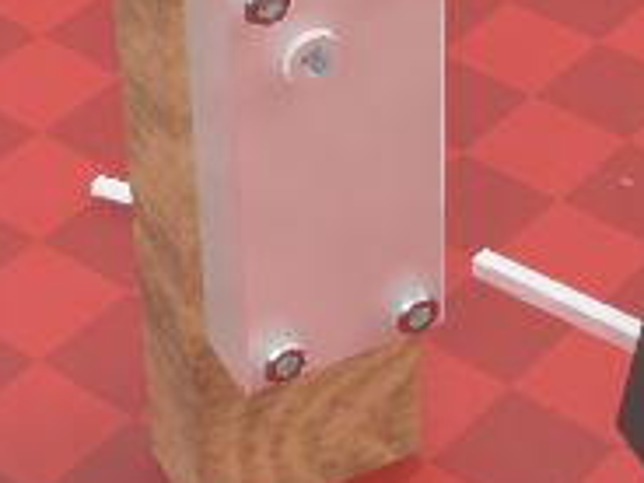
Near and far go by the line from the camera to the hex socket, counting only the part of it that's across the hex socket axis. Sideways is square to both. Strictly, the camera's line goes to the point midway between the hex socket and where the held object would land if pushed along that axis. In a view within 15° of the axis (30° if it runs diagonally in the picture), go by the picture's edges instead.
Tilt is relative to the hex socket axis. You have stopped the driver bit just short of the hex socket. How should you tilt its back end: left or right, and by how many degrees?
Left, 12°
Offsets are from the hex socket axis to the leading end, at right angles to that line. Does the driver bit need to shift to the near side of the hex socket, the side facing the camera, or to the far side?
near
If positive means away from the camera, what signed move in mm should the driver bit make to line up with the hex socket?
-3 mm
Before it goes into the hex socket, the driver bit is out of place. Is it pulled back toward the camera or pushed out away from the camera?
Pushed out
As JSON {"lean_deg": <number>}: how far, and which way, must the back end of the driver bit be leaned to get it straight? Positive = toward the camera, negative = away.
{"lean_deg": -21}
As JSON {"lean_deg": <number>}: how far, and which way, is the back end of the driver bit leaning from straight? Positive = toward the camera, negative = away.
{"lean_deg": 21}
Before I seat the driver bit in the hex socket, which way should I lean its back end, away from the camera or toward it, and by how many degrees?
Away from the camera, by 21 degrees.
